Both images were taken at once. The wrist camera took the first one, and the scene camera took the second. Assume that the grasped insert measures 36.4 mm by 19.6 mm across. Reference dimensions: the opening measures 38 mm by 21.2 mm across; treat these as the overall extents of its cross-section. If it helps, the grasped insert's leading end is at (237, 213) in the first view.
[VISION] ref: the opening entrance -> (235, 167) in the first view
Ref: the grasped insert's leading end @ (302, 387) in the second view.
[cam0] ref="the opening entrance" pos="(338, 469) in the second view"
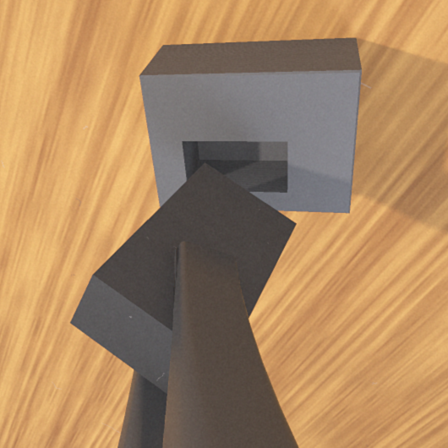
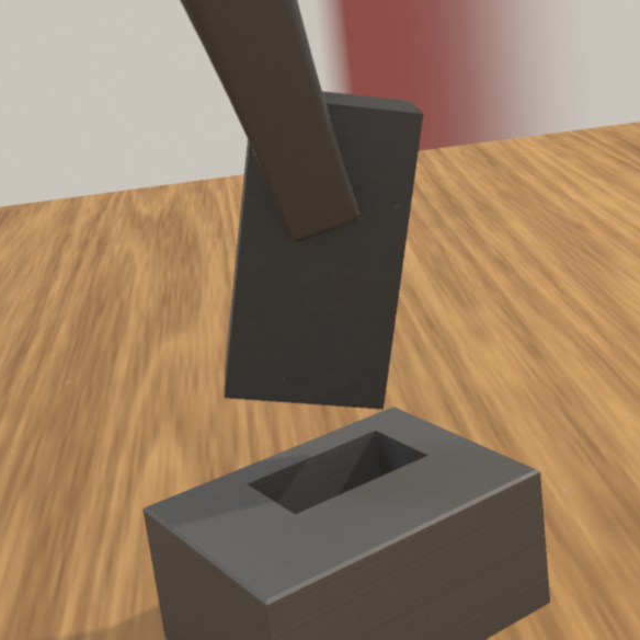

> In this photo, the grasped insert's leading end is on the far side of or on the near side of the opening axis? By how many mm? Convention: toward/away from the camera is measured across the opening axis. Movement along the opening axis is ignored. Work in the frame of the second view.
4.1 mm to the far side
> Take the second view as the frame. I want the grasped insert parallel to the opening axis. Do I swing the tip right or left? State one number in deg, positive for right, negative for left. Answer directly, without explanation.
13
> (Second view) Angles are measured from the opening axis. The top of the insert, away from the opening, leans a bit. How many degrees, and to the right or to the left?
13° to the right
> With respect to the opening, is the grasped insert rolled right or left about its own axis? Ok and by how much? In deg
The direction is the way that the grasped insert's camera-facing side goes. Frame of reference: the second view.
30° left
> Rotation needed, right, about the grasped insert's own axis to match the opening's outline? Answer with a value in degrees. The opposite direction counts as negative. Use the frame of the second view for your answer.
30
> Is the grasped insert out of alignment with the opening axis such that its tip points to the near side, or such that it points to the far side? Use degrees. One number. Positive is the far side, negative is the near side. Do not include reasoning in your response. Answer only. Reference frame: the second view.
0
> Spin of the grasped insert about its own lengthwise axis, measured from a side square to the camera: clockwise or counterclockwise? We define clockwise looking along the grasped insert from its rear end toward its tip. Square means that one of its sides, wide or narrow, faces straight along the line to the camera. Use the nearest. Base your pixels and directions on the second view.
Counterclockwise
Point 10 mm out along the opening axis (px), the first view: (231, 181)
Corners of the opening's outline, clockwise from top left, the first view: (181, 141), (287, 141), (287, 192), (187, 190)
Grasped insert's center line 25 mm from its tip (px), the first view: (210, 250)
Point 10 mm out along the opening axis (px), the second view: (333, 430)
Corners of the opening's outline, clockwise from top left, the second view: (246, 483), (375, 430), (428, 455), (295, 514)
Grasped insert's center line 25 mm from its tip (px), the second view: (314, 286)
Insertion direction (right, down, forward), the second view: [0.11, 0.96, 0.26]
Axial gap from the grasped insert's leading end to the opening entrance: 20.1 mm
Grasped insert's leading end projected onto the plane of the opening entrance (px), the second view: (312, 465)
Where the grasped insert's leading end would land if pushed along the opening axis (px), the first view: (244, 182)
